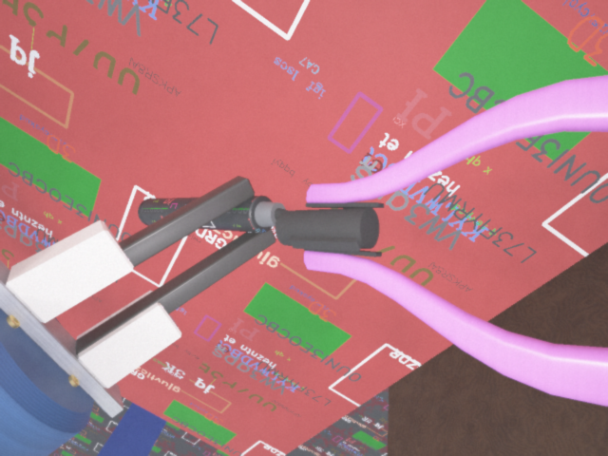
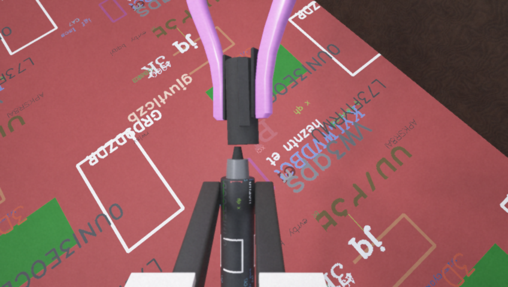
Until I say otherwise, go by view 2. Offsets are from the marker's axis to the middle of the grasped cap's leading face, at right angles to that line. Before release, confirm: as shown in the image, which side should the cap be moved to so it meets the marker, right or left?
Left
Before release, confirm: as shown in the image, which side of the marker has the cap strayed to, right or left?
Right
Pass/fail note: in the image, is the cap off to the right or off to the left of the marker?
Off to the right
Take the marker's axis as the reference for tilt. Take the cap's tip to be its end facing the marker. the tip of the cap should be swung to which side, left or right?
left
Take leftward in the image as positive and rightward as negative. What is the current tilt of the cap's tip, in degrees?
-1.6°
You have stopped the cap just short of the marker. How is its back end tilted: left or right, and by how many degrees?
Left, 1.6°
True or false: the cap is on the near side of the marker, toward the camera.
True
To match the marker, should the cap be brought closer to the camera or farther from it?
Farther
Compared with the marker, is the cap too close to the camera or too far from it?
Too close
